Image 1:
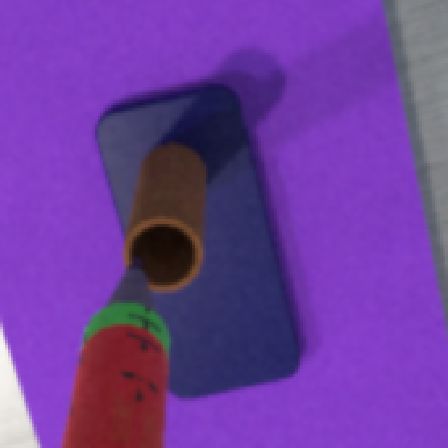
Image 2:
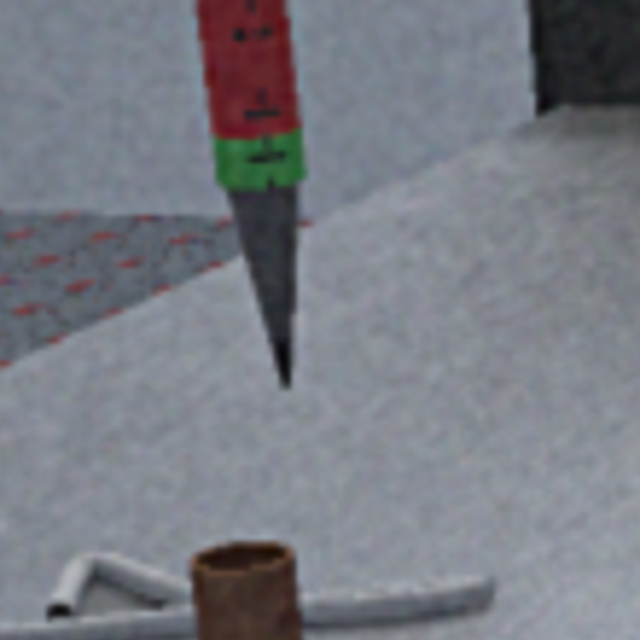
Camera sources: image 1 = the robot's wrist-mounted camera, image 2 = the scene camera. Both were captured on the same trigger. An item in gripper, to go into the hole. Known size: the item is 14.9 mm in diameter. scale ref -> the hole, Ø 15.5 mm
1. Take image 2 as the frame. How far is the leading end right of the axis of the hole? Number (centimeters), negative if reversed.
1.1

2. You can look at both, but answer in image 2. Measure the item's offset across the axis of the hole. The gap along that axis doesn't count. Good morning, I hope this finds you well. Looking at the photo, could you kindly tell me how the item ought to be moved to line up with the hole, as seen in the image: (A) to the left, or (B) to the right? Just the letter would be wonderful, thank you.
A

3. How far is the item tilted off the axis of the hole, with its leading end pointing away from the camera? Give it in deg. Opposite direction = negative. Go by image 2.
1

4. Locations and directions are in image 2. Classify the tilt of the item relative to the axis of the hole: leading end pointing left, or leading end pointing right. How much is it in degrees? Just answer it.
right, 1°

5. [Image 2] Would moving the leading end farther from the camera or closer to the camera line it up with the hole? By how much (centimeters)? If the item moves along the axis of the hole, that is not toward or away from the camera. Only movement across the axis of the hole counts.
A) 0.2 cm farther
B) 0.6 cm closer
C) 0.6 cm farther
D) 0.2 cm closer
C

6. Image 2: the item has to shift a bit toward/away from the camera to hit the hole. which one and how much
away, 6 mm
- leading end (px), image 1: [136, 260]
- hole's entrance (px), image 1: [162, 255]
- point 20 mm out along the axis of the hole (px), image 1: [158, 292]
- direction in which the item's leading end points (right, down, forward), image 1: [-0.04, -0.31, 0.95]
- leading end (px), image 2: [286, 387]
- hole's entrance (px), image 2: [241, 556]
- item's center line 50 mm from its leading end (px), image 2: [251, 91]
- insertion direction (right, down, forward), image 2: [0.06, 0.93, 0.35]
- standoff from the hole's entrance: 3.1 cm
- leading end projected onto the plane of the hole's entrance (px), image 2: [304, 561]
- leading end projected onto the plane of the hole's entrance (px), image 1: [145, 206]
